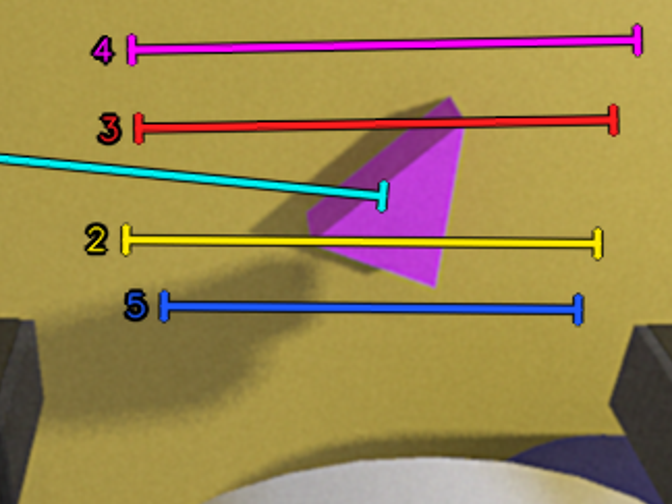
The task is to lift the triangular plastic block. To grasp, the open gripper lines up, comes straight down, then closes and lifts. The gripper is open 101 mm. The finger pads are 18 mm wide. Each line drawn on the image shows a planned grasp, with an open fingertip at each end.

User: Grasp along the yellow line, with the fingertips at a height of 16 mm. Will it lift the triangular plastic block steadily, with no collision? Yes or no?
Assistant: No
